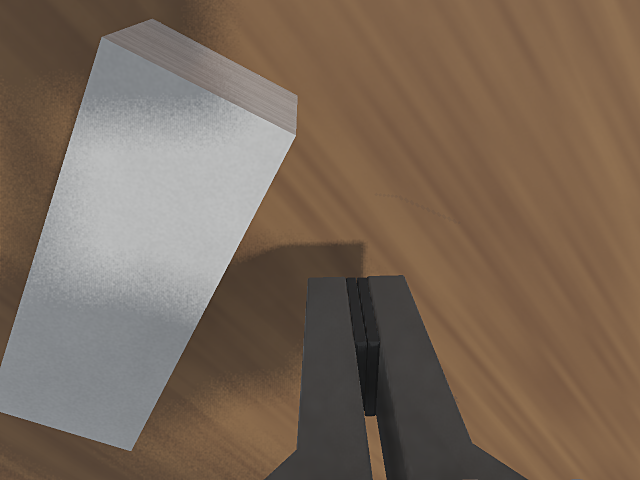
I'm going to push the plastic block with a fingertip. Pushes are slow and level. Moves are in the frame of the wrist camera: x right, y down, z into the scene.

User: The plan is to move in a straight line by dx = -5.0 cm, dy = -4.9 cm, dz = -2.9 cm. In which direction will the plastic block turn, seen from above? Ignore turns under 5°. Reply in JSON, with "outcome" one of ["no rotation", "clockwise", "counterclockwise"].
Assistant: {"outcome": "counterclockwise"}

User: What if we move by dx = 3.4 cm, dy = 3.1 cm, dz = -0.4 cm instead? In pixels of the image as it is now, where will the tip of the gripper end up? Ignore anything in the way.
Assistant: (511, 455)

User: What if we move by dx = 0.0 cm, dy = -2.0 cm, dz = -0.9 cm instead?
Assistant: (358, 222)

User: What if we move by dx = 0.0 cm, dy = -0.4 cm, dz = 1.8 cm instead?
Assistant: (350, 285)
